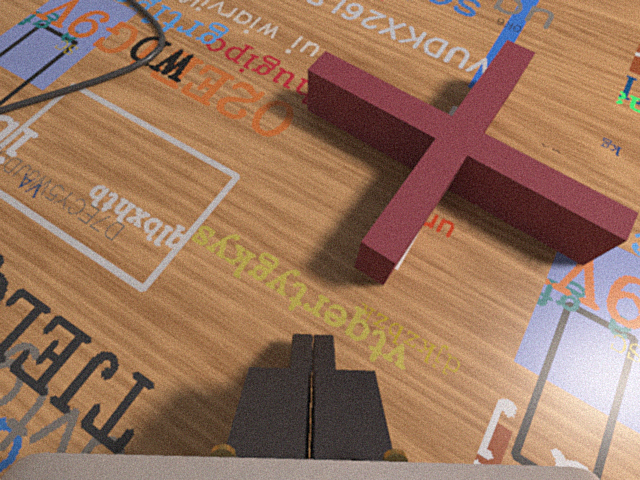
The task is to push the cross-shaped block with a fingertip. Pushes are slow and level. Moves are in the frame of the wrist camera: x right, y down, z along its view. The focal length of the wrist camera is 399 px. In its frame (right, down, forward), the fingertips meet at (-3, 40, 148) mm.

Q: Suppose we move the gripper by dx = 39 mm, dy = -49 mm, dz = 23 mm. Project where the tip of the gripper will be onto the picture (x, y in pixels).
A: (405, 218)

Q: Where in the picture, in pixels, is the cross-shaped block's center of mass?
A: (449, 154)

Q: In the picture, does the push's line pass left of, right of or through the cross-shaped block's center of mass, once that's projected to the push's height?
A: Through it

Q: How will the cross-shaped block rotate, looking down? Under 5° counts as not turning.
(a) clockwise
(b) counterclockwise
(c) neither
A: c
